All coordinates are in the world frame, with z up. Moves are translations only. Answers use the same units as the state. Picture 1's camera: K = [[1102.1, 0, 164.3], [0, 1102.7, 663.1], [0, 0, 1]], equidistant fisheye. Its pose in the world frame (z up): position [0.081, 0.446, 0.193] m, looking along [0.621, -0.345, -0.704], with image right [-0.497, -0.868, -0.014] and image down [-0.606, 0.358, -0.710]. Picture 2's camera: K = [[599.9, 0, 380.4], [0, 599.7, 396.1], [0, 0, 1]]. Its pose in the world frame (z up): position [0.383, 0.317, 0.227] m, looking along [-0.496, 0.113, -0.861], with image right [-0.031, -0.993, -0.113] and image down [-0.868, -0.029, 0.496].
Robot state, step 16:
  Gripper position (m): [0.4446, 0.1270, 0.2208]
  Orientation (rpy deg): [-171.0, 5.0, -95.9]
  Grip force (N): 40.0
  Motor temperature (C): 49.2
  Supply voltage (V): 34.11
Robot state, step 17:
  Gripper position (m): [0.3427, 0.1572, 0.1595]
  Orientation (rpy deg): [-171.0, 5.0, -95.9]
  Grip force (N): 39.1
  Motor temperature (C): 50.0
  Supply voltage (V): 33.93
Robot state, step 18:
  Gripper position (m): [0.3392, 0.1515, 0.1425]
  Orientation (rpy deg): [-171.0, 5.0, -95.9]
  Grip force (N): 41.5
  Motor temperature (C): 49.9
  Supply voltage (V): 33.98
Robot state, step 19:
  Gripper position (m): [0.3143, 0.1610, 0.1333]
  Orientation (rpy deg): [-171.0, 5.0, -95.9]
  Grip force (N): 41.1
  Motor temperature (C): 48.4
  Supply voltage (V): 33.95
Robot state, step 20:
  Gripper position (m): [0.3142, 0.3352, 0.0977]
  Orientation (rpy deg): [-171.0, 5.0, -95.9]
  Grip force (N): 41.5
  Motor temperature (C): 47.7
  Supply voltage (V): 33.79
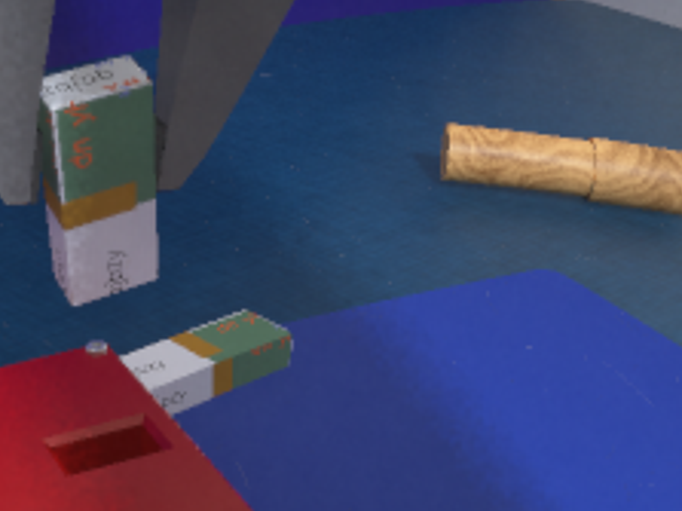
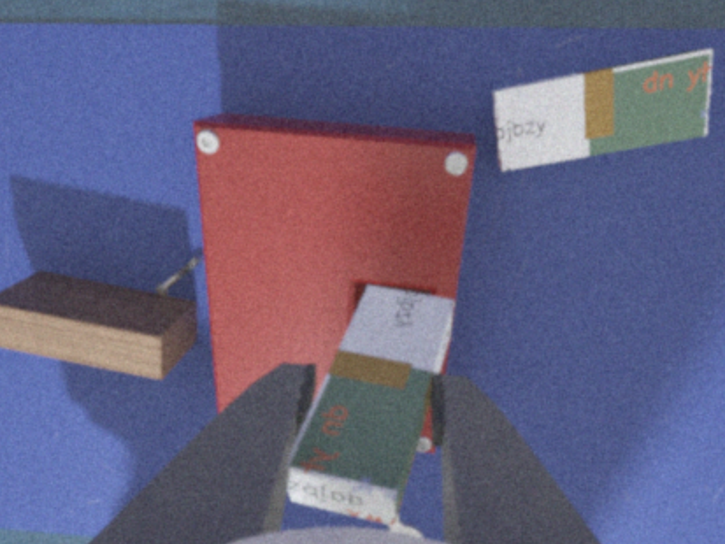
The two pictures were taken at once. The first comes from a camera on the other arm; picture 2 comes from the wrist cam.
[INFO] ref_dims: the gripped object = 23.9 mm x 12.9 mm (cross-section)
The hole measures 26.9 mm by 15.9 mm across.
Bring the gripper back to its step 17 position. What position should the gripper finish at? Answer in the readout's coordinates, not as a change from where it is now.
[0.3427, 0.1572, 0.1595]
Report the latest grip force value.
41.5 N
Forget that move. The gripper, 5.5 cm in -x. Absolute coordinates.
[0.2592, 0.3352, 0.0977]
